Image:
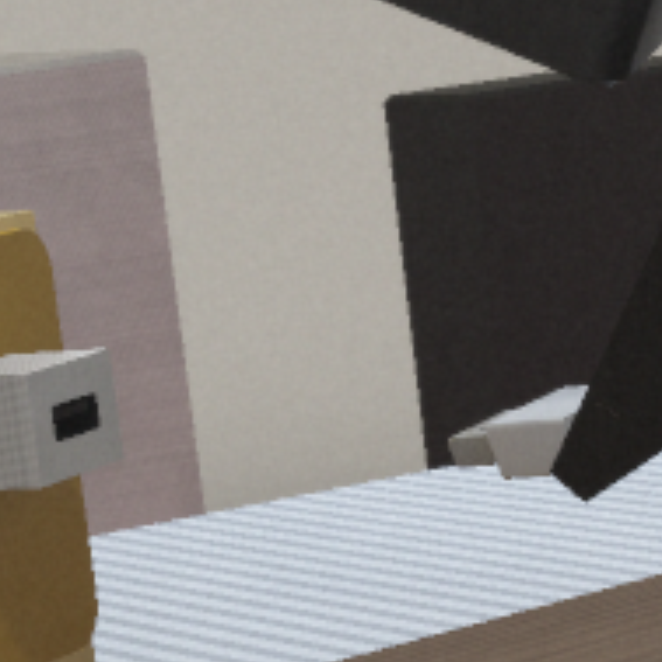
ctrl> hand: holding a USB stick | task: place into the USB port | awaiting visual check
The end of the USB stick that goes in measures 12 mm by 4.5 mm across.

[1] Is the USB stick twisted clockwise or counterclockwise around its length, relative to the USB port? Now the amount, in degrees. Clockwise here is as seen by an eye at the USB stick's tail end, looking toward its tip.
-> counterclockwise, 10°
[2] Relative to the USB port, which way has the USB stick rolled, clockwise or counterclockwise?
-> counterclockwise
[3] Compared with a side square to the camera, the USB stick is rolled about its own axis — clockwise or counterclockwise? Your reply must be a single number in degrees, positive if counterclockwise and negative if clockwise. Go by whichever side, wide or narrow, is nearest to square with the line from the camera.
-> 16
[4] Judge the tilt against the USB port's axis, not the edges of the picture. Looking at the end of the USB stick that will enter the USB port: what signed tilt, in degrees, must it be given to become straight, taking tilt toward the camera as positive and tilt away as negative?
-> 30°
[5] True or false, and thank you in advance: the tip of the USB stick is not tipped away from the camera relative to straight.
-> False
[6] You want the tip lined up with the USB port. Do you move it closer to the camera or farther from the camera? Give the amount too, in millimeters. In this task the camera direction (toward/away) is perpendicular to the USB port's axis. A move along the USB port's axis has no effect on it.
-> closer, 42.3 mm
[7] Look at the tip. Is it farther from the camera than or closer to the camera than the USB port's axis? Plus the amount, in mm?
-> farther, 42.3 mm
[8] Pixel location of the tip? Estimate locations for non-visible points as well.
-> [482, 439]
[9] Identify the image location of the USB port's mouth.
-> [76, 417]
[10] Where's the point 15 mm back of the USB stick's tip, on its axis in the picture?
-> [544, 432]
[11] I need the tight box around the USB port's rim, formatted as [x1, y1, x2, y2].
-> [50, 392, 100, 442]
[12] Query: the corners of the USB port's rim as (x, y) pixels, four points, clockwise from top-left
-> [50, 406], [95, 392], [100, 427], [55, 442]
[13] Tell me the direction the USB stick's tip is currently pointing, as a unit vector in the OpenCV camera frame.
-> [-0.60, -0.02, 0.80]
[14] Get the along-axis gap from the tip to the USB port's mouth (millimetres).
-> 41.8 mm
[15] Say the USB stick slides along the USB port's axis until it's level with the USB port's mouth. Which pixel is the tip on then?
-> [224, 451]
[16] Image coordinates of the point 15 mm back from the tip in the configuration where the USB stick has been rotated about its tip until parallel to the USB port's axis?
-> [578, 434]
